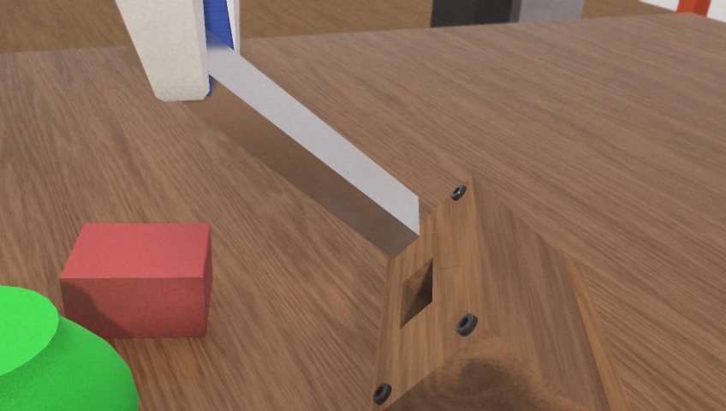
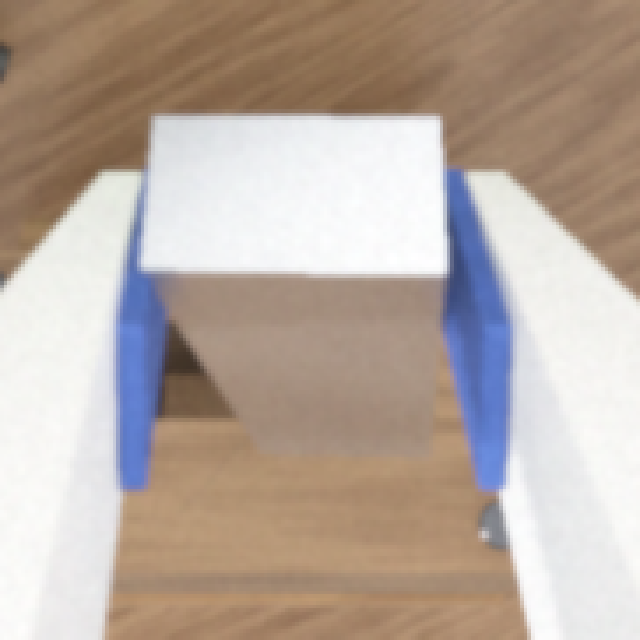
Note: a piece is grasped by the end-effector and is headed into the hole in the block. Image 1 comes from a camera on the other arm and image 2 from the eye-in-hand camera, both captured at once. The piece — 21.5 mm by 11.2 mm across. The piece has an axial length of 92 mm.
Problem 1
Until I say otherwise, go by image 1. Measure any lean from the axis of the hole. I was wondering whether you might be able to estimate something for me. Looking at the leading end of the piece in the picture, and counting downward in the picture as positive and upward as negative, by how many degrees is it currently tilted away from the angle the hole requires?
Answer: -2°

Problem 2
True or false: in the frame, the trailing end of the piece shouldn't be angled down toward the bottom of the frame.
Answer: True

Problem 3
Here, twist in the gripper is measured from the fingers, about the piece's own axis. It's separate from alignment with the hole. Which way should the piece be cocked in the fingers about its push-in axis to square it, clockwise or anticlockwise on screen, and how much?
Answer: anticlockwise, 2°

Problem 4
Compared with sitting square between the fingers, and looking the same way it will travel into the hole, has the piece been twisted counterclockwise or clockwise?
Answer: clockwise

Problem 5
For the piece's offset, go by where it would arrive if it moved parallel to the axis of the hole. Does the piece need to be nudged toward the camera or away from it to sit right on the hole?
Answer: Toward it

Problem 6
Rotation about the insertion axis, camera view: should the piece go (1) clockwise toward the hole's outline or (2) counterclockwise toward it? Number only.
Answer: 2

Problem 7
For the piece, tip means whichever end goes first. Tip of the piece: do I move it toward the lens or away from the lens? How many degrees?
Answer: Toward the lens, 5°

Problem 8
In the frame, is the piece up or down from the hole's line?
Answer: It's up from the line in the frame.

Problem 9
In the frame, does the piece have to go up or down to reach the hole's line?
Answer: It has to go down in the frame.
